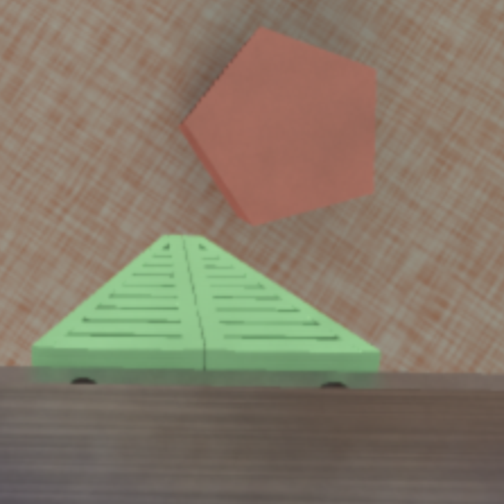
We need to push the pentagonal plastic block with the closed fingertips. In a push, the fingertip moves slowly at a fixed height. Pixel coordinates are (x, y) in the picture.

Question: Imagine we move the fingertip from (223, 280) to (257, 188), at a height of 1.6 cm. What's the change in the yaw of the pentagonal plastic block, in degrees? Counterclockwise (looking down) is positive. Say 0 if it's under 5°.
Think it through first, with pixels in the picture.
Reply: In the picture, it goes mostly up.
The center of mass is at (278, 129).
The push's line passes through the center of mass.
Pushing up, through the center of mass, slides it with almost no turn.
Answer: 0
